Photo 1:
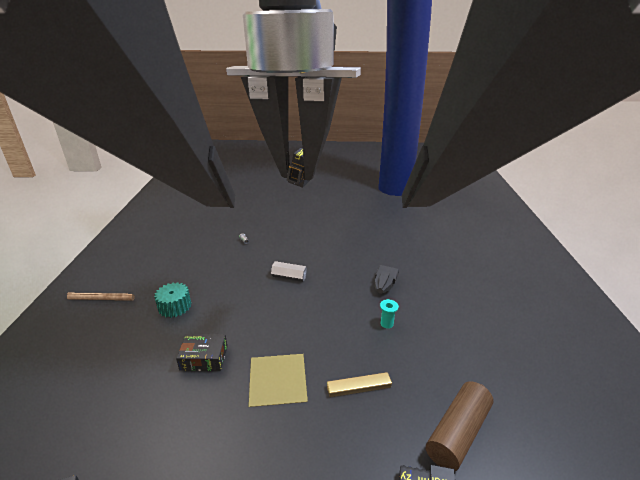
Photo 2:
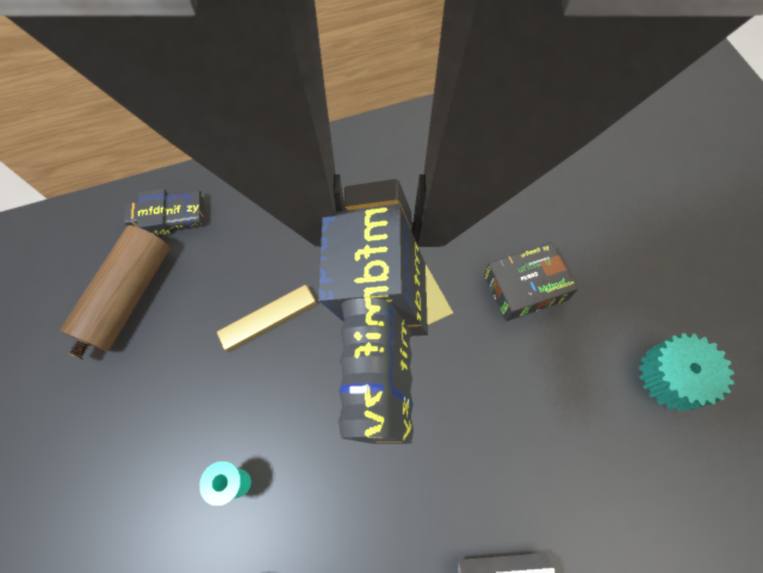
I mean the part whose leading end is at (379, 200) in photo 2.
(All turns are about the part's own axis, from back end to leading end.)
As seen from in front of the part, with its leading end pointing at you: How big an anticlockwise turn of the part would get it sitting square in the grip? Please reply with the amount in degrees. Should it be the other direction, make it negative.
+14.6
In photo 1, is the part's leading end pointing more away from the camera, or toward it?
toward
